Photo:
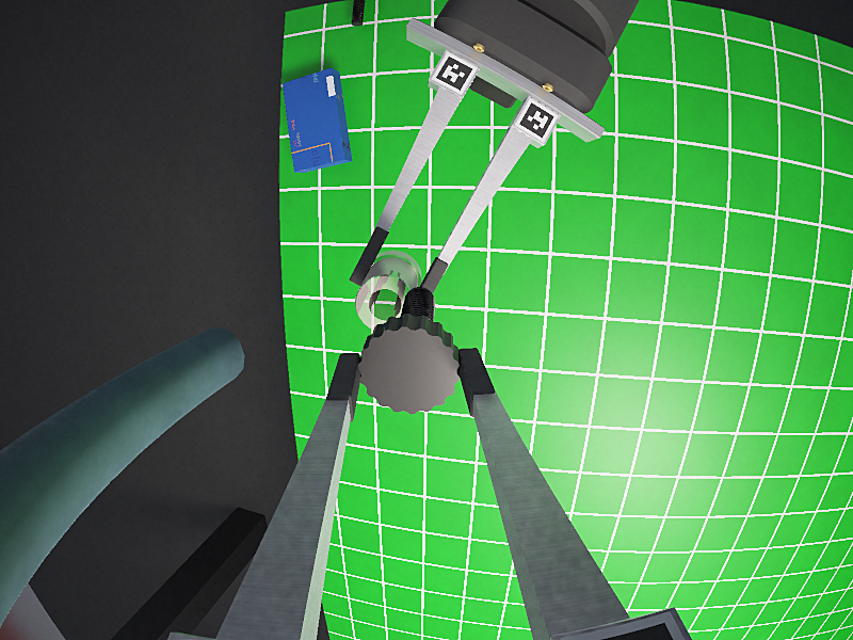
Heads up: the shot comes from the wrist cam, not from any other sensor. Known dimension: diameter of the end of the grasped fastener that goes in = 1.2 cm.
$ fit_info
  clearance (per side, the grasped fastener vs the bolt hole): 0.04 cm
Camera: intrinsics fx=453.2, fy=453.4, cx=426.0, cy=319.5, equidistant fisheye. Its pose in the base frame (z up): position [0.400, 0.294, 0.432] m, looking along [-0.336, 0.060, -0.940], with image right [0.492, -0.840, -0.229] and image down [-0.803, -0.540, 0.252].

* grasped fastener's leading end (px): (419, 300)
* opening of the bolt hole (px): (385, 304)
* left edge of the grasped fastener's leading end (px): (405, 297)
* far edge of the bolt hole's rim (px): (382, 320)
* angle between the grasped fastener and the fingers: 8.7°
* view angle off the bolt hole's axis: 19.0°
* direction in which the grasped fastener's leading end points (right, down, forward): [0.05, -0.42, 0.91]
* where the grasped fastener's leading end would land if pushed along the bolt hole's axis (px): (420, 300)
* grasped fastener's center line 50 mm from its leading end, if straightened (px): (415, 354)
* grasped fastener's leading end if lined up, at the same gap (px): (384, 305)
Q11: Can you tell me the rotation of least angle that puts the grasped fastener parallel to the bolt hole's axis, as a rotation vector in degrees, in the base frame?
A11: [-1, 5, 1]
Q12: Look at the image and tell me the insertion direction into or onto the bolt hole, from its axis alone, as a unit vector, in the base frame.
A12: [-0.03, 0.23, -0.97]
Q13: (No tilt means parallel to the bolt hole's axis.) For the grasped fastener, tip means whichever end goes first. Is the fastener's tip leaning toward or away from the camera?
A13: It's leaning toward the camera.
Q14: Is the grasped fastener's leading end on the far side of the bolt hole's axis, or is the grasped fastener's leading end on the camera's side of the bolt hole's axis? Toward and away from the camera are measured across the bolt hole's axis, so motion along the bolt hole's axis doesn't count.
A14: camera's side
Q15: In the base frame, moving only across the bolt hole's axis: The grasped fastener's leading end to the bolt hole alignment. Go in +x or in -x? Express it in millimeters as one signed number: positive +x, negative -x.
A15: -8.4
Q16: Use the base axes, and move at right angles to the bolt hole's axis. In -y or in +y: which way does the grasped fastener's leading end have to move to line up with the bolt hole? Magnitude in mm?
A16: +y, 10.5 mm
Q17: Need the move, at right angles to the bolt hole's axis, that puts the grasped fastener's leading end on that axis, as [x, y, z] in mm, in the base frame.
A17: [-8.4, 10.5, 2.8]
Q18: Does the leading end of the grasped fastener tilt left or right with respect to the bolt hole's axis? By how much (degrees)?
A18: right, 0.9°
